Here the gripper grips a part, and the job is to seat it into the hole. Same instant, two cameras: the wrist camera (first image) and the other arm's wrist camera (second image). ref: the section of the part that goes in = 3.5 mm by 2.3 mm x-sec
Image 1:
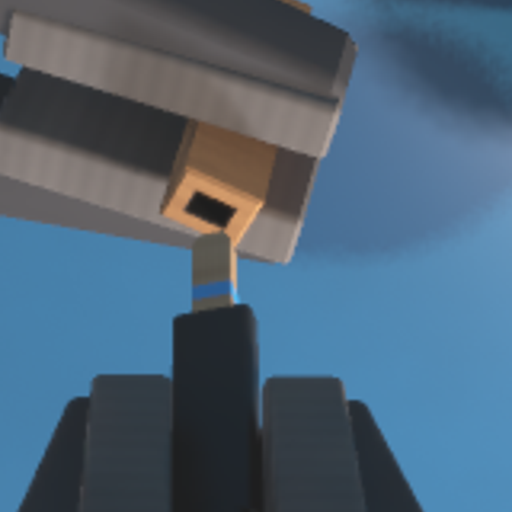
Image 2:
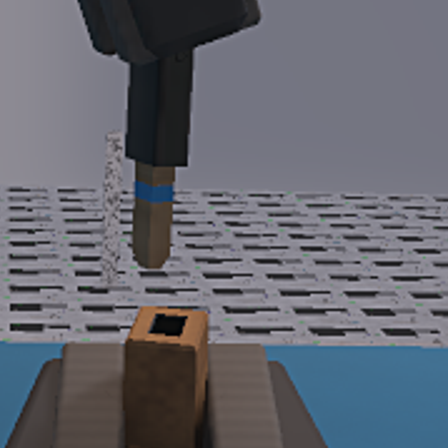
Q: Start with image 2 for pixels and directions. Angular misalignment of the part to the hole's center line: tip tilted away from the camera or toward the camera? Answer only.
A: toward

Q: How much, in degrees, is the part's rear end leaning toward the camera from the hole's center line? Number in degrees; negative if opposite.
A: -12

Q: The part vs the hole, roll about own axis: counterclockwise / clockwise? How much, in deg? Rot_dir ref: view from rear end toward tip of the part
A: counterclockwise, 38 deg

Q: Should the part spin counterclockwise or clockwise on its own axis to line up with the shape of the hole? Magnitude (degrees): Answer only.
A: clockwise, 38 deg

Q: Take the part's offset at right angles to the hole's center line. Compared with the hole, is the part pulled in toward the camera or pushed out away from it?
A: Pushed out

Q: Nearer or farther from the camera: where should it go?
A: nearer

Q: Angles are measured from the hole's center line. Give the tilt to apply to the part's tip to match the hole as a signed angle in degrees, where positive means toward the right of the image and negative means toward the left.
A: +2°

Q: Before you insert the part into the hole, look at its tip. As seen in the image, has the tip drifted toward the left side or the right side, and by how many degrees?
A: The left side, 2 degrees

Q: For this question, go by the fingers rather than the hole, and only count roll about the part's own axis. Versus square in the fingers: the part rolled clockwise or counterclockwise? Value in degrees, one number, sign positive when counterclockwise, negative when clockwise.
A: +16
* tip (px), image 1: [214, 237]
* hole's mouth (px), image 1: [210, 210]
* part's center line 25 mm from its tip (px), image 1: [216, 465]
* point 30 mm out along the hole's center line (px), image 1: [141, 452]
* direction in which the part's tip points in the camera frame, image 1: [0.01, -0.68, 0.73]
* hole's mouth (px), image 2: [167, 324]
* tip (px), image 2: [149, 267]
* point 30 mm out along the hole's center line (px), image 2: [176, 14]
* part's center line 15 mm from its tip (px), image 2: [158, 109]
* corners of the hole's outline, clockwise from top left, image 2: [157, 314], [185, 317], [178, 335], [149, 332]
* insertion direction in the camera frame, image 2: [-0.02, 0.94, 0.33]
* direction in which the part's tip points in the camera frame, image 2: [-0.05, 0.99, 0.13]
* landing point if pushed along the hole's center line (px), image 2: [148, 319]
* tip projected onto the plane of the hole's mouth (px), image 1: [224, 199]

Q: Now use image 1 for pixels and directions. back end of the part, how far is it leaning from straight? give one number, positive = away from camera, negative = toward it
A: +2°
